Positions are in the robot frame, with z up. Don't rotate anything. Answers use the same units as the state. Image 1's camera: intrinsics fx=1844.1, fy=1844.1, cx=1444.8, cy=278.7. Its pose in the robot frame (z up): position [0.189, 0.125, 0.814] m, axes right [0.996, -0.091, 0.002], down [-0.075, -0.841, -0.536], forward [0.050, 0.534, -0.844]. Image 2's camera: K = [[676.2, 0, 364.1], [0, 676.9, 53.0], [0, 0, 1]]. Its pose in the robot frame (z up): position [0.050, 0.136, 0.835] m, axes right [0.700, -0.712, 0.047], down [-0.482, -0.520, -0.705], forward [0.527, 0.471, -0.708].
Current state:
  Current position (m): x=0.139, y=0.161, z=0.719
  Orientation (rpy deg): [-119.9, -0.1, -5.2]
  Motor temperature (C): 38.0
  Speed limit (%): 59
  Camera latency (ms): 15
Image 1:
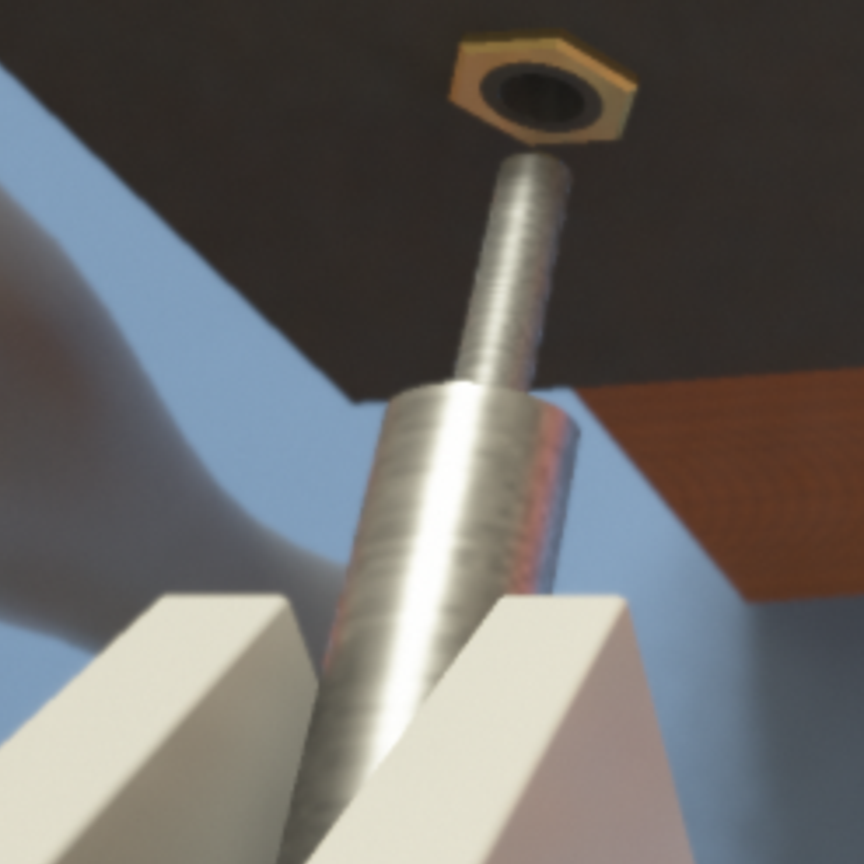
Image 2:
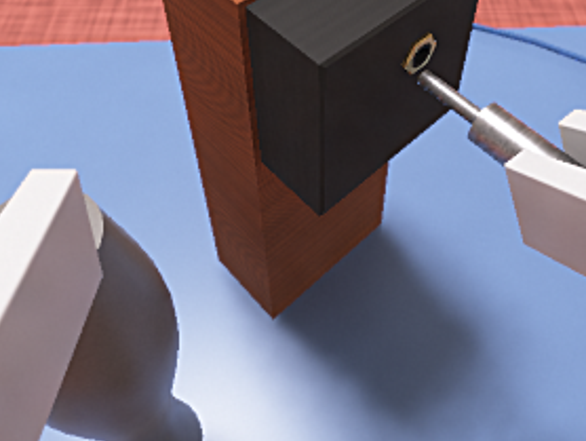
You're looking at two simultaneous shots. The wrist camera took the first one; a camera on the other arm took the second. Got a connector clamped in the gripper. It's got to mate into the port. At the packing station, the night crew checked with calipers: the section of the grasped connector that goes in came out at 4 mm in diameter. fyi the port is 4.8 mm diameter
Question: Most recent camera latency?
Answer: 15 ms
